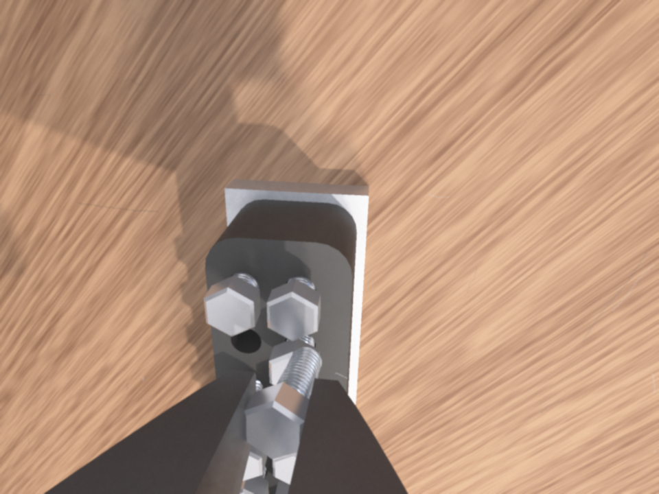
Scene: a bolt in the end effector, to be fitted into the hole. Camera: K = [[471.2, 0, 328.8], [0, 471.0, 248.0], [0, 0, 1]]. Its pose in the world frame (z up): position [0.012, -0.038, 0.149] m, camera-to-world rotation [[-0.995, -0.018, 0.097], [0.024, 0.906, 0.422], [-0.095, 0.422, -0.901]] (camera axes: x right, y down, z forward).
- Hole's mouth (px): [246, 340]
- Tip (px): [306, 360]
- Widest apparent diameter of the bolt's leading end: 31 px
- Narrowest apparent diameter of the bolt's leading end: 26 px
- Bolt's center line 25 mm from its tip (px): [276, 425]
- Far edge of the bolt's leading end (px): [302, 372]
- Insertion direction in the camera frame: [0.10, -0.42, 0.90]
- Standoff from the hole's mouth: 14 mm
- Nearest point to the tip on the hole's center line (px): [232, 373]
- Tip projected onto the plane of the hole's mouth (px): [314, 327]

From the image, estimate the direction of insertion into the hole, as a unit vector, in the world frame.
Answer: [0.00, 0.00, -1.00]

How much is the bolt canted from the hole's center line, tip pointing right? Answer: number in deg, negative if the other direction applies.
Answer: 8.0

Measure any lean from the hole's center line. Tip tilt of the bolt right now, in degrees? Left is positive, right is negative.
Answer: -8.0°

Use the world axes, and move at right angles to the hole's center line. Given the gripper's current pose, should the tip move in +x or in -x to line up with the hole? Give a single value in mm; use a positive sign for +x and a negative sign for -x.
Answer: 20

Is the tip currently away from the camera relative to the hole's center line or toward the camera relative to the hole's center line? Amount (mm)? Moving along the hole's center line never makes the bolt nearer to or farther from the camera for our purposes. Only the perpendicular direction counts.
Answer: Toward, 11 mm

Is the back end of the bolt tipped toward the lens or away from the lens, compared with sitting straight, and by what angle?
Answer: Toward the lens, 4.7°

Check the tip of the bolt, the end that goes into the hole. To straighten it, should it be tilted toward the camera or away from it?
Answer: Toward the camera
